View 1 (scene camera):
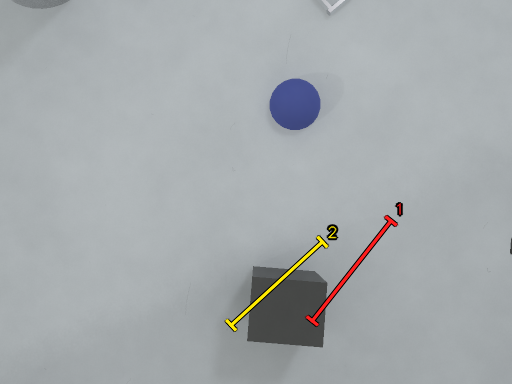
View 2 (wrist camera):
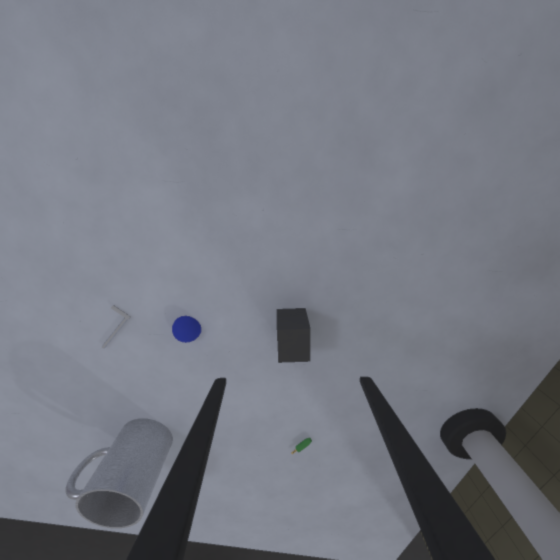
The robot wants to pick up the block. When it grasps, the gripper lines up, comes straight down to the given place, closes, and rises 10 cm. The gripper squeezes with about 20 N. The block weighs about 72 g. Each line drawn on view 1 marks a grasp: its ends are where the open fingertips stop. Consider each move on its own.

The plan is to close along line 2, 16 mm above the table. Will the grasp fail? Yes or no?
Yes

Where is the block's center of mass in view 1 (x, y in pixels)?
(284, 302)

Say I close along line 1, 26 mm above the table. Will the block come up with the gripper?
No.
